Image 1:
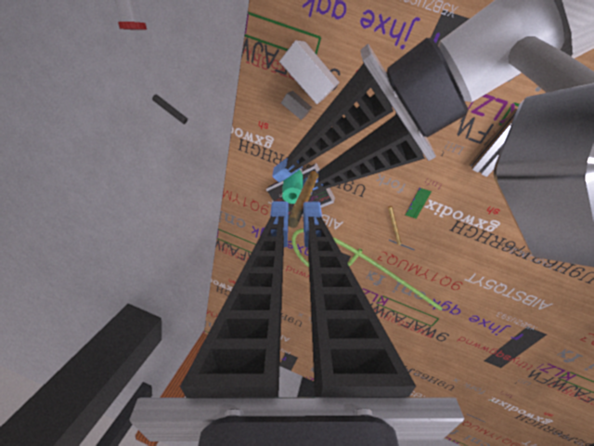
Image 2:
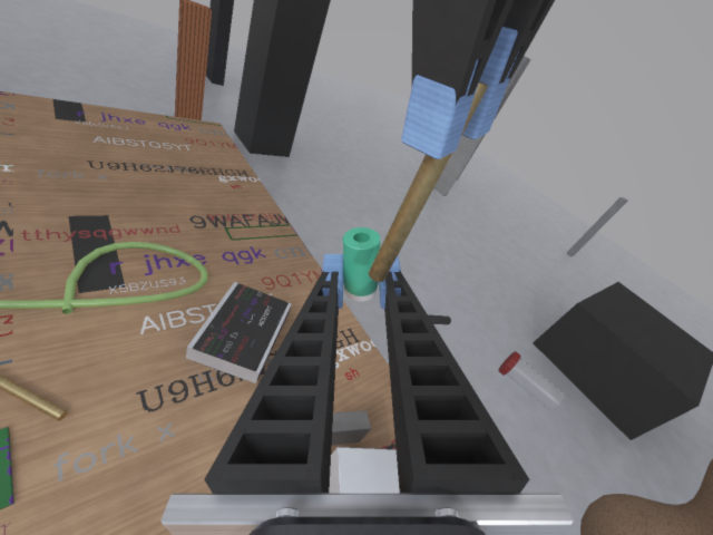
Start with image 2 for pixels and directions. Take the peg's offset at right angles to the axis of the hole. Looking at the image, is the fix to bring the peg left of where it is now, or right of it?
The fix is to bring it left.
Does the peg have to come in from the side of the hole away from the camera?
No
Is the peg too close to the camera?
Yes.
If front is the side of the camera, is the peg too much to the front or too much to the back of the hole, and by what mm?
Too much to the front, 26.4 mm.
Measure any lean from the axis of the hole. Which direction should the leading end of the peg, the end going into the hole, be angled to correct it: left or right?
right
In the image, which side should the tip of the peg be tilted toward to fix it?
Right
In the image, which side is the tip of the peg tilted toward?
Left
